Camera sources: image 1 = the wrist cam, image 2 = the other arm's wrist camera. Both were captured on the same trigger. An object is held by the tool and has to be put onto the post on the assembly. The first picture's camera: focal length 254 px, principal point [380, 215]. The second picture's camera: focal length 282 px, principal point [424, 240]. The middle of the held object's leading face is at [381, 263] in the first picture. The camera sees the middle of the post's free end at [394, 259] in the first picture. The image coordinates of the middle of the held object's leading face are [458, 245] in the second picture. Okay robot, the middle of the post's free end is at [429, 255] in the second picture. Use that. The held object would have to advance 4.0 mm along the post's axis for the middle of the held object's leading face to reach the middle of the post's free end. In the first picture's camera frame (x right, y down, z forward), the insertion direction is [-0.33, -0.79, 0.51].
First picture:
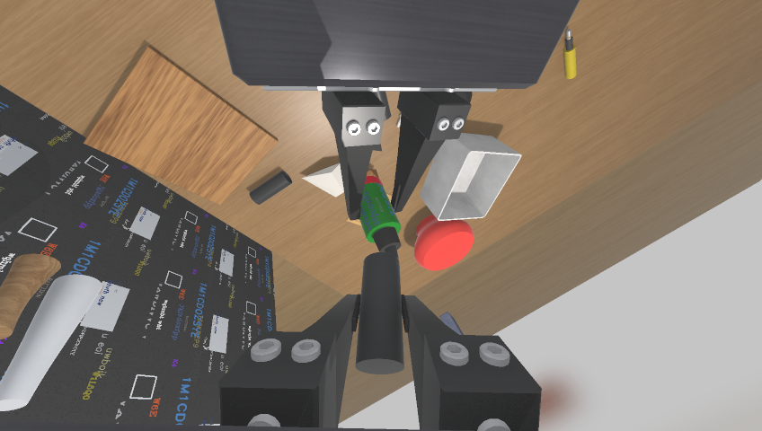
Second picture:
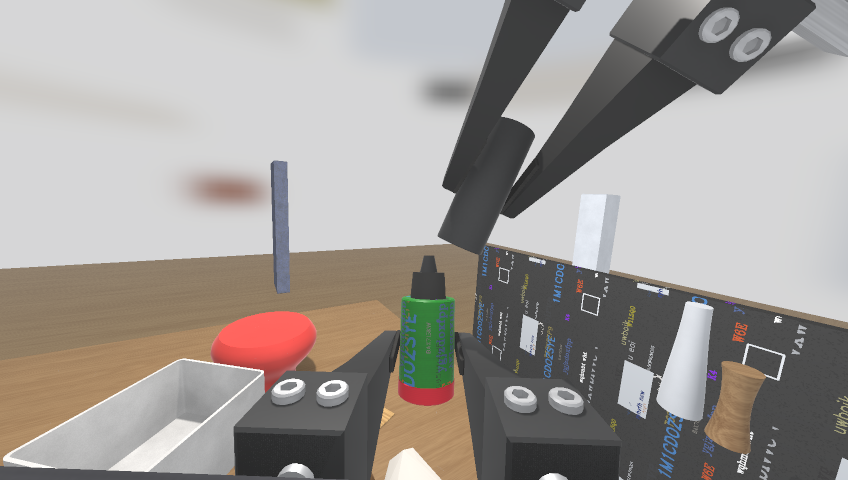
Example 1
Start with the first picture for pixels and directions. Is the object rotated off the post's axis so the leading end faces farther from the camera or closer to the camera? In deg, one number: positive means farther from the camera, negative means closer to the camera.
18
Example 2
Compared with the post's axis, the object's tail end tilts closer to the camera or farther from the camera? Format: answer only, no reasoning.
Closer
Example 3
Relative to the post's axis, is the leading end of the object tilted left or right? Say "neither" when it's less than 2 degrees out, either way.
Right
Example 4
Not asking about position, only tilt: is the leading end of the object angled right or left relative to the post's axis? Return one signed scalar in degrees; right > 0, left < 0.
17
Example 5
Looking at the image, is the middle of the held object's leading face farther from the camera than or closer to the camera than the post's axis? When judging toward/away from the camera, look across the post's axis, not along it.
Closer
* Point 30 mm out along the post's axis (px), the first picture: [415, 309]
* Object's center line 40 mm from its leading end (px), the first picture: [380, 341]
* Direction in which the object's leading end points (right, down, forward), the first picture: [0.01, -0.69, 0.73]
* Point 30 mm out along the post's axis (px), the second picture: [430, 188]
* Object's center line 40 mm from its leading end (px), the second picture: [500, 152]
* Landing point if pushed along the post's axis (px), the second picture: [458, 255]
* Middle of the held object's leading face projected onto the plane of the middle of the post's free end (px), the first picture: [379, 256]
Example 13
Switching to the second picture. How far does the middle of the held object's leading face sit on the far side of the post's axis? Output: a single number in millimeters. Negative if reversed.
-8.7
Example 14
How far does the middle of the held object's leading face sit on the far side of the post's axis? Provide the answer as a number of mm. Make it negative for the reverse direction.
-8.7
